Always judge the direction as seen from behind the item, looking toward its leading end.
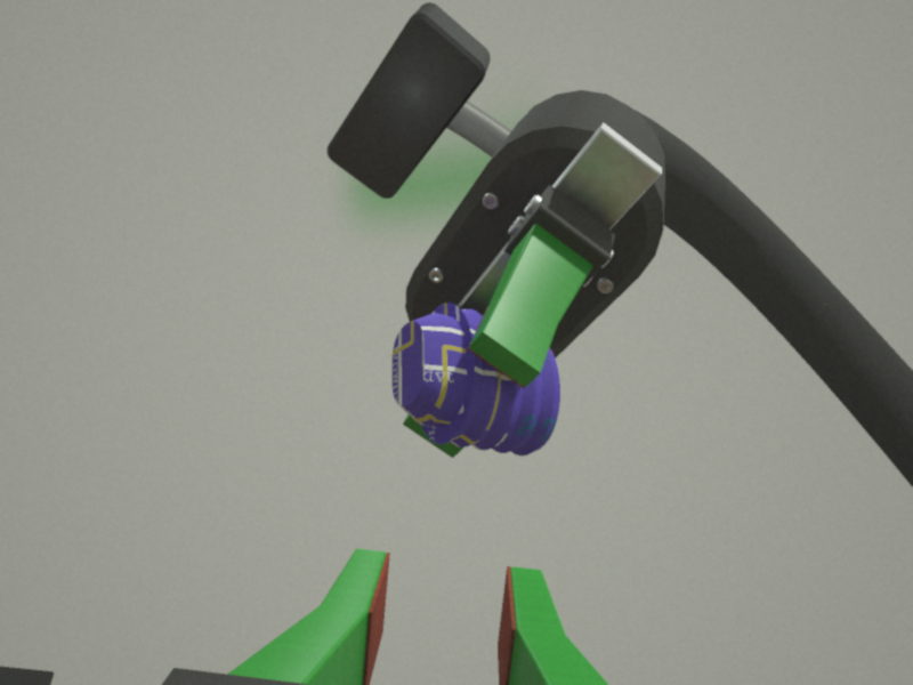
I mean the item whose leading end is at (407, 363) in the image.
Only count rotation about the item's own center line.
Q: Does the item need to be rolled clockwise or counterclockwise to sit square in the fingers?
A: clockwise
